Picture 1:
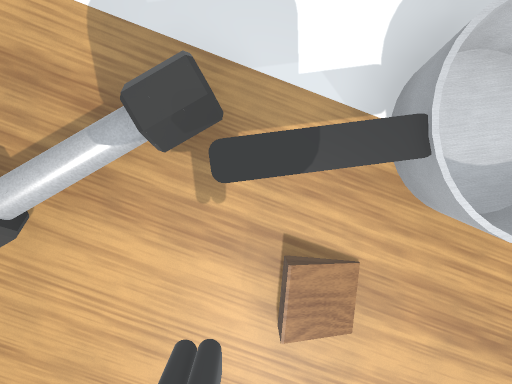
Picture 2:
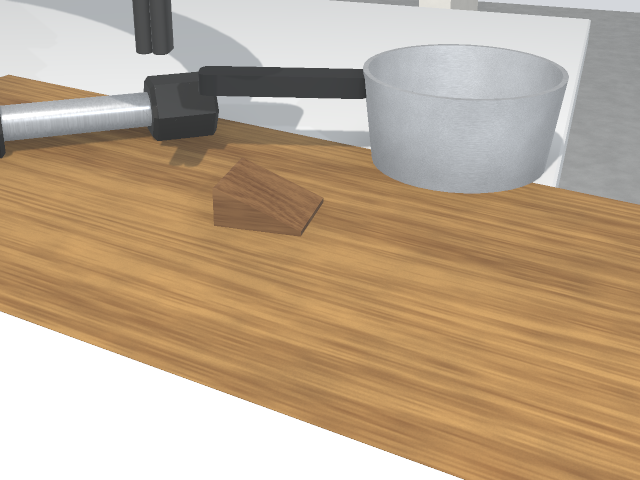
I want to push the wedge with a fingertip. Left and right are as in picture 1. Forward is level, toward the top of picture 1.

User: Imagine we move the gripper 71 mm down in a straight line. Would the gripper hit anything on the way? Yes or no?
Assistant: No
